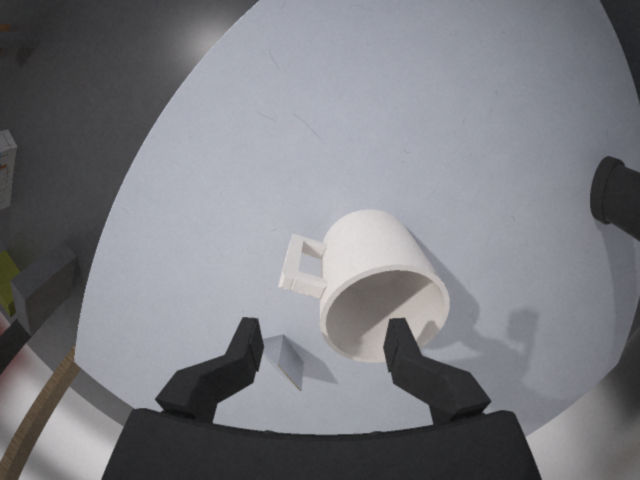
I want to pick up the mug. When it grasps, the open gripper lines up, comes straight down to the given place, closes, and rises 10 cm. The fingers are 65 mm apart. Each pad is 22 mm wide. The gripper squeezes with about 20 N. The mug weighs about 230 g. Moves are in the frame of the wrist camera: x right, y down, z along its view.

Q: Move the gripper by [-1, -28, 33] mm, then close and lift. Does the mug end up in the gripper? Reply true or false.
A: true
